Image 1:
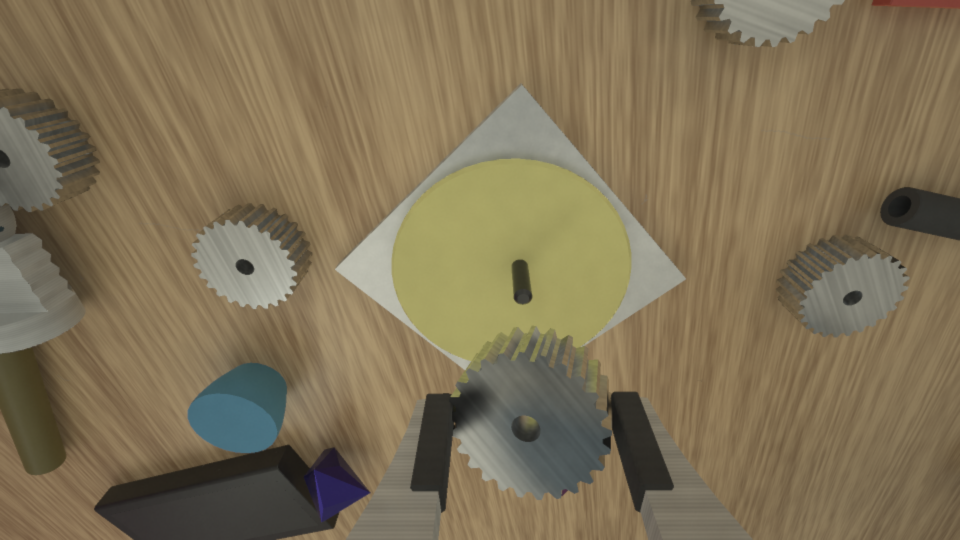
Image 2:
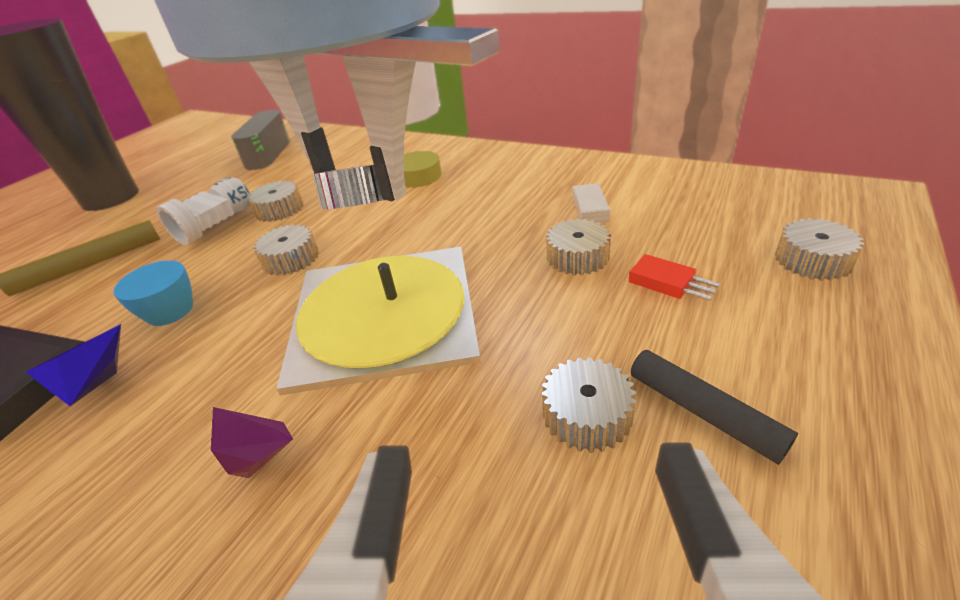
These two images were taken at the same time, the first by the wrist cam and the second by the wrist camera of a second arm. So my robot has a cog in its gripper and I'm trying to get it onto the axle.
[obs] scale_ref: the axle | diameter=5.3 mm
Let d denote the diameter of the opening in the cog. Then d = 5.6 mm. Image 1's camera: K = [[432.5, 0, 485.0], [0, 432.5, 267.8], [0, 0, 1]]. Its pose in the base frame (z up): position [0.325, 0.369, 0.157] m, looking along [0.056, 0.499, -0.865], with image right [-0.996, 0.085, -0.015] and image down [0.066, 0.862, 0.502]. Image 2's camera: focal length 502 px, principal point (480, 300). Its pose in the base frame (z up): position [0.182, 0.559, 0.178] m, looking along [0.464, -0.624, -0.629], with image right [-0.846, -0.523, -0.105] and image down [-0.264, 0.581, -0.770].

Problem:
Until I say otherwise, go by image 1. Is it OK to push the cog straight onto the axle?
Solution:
No. Tilt the cog's rear end 13° right and 17° farther from the camera, pivoting on its leading end. Shift the cog 1 mm left and 3 mm closer to the camera. Then slide it straight on.
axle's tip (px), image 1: (523, 299)
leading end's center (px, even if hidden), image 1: (536, 393)
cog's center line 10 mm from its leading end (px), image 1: (528, 419)
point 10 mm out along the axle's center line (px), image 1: (525, 321)
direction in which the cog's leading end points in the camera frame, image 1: [0.27, -0.24, 0.93]
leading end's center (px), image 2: (361, 201)
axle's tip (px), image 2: (382, 264)
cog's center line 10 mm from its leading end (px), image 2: (355, 175)
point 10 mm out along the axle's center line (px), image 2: (377, 245)
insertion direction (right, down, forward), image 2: [0.10, 0.77, 0.63]
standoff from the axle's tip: 32 mm
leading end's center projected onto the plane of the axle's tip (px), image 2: (380, 268)
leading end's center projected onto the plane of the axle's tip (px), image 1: (526, 306)

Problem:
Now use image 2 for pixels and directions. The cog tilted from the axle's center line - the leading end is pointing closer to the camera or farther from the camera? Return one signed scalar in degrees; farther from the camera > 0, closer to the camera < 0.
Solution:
-21
